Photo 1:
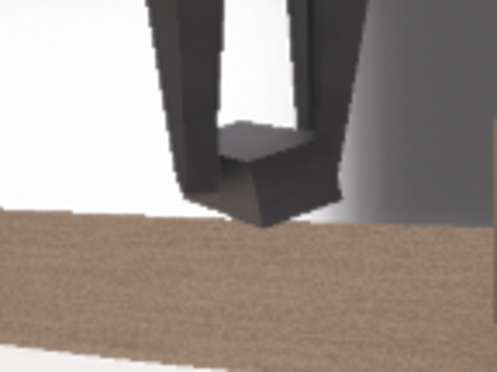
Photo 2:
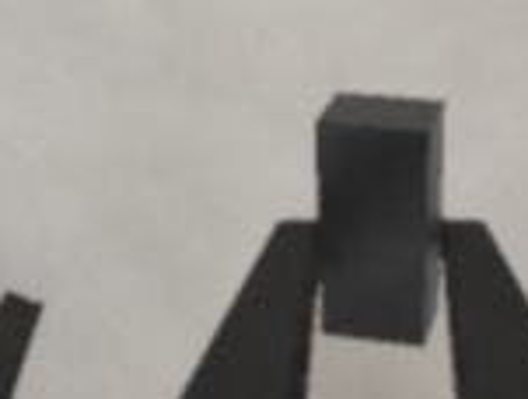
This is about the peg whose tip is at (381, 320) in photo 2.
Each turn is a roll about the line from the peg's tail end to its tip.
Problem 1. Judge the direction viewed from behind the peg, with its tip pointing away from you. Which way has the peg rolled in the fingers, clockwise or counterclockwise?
Clockwise
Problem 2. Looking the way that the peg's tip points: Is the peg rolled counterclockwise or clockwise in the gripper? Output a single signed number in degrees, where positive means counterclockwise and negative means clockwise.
-13.1
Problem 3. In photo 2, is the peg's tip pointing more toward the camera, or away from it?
Away
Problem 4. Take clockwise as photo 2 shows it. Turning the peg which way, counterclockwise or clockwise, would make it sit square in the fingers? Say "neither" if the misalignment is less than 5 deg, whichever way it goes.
Counterclockwise
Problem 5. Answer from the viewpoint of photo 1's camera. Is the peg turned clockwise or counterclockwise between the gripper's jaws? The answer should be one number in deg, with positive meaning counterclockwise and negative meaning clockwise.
+13.1
